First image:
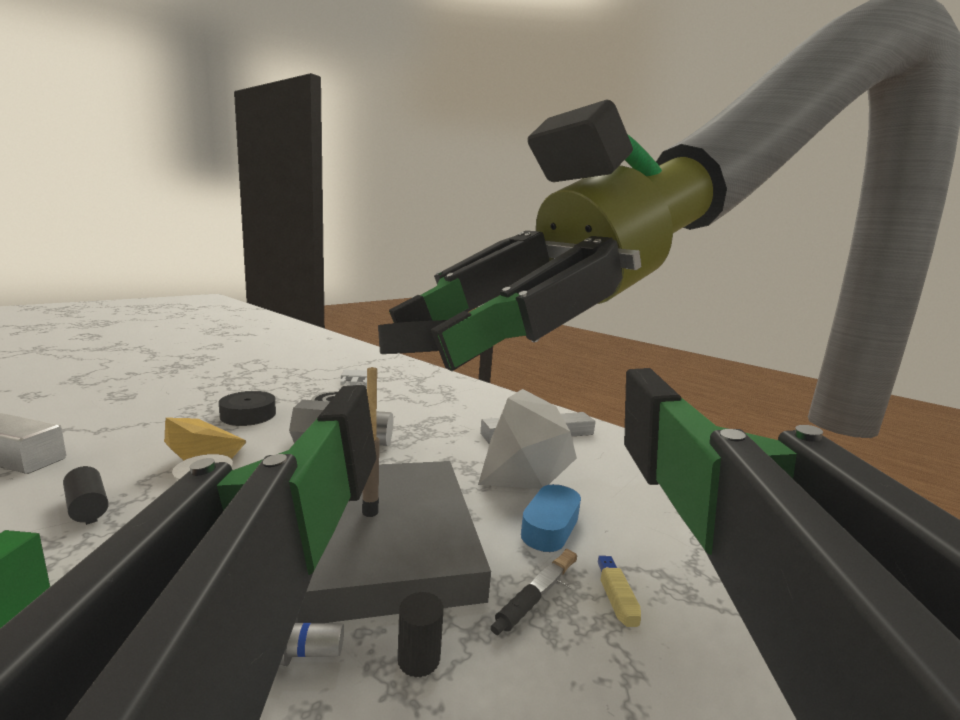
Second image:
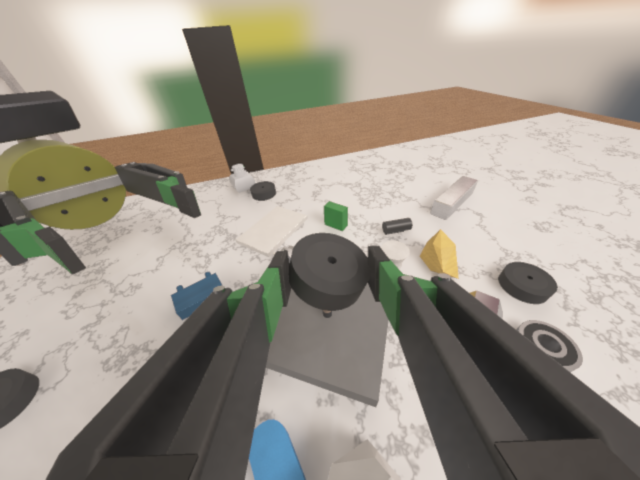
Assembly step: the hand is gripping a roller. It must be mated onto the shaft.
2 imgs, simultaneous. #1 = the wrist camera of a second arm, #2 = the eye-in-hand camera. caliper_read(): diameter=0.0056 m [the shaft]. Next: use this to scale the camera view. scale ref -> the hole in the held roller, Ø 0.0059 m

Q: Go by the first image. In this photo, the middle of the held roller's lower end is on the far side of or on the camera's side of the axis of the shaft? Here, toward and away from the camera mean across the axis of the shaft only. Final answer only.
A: far side
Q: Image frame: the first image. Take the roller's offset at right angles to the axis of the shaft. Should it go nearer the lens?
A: Yes
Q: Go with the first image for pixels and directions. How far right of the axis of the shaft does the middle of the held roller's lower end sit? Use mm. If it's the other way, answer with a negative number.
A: 28
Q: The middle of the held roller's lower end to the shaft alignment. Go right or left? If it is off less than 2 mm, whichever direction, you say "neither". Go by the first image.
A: left
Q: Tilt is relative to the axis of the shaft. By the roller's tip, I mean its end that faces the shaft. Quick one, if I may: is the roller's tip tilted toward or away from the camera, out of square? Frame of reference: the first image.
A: Toward
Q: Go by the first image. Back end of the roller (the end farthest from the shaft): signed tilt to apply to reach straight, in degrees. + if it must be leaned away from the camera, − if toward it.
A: -15°
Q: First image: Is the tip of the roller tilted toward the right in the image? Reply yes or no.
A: yes
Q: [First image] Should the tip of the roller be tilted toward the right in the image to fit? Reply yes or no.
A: no
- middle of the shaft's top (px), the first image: [372, 368]
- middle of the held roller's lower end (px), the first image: [422, 351]
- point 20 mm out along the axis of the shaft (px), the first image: [372, 333]
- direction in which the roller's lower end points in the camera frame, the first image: [0.06, 1.00, 0.04]
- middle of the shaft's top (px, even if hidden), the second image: [322, 251]
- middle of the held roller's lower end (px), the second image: [325, 277]
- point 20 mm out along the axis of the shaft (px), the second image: [321, 231]
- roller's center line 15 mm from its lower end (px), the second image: [331, 262]
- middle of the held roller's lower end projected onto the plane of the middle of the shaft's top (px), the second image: [326, 283]
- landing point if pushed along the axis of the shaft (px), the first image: [421, 362]
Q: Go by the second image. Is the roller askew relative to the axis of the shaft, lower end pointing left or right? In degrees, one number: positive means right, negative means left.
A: -15
